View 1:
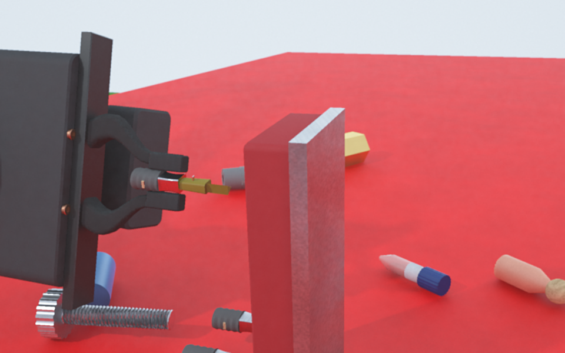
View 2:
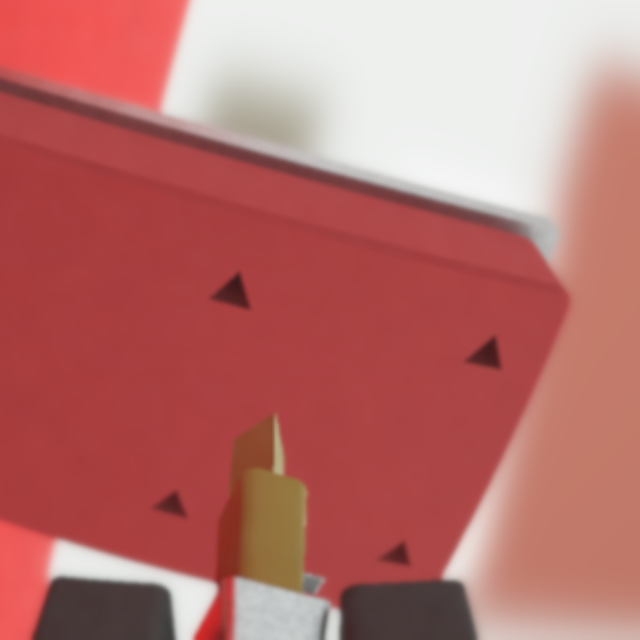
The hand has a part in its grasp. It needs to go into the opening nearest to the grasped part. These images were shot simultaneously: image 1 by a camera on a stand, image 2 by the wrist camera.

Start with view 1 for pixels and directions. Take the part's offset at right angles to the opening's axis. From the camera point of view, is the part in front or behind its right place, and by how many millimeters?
In front, 2.1 mm

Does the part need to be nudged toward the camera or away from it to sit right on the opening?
Away from it

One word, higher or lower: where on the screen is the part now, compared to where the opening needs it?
higher

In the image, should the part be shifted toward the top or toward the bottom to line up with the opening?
Toward the bottom

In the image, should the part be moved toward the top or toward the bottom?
Bottom

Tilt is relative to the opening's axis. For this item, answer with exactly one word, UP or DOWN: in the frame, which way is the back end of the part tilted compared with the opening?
UP

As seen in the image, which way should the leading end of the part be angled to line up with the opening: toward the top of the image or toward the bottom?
top

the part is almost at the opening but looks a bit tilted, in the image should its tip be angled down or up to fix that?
its tip should be angled up.
